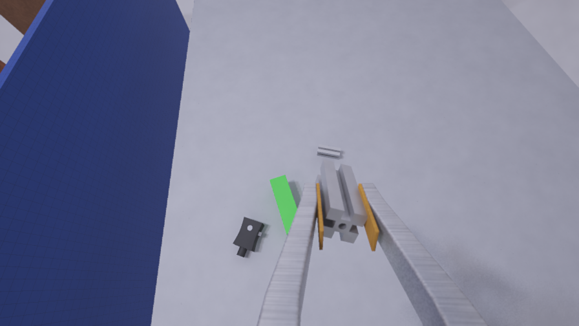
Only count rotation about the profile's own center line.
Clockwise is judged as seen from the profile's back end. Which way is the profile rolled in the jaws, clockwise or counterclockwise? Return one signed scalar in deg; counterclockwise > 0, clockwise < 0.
-16
